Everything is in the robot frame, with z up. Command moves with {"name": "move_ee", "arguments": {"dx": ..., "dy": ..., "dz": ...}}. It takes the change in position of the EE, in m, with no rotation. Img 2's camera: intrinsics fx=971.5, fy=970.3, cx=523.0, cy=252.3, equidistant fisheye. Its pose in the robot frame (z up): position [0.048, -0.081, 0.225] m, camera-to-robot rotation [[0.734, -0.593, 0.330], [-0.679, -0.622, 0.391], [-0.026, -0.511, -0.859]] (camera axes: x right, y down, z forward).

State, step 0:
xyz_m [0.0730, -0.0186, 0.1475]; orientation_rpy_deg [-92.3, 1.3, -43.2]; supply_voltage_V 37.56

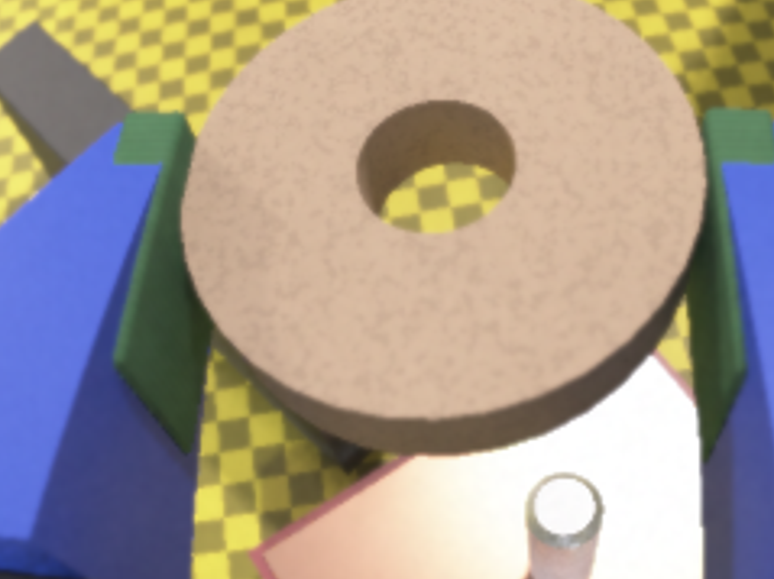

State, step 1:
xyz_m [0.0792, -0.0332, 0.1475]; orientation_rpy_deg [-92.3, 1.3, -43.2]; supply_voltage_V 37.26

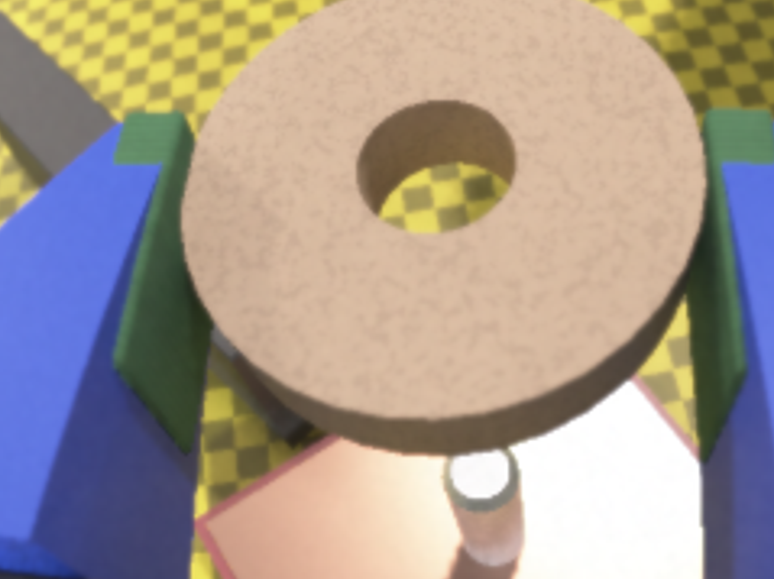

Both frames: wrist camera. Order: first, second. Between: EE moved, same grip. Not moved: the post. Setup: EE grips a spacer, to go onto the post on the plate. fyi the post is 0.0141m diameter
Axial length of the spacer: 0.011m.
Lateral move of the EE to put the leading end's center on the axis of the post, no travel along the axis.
{"name": "move_ee", "arguments": {"dx": -0.0017, "dy": 0.0013, "dz": 0.0000}}

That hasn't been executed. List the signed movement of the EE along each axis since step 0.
[0.0062, -0.0146, 0.0000]
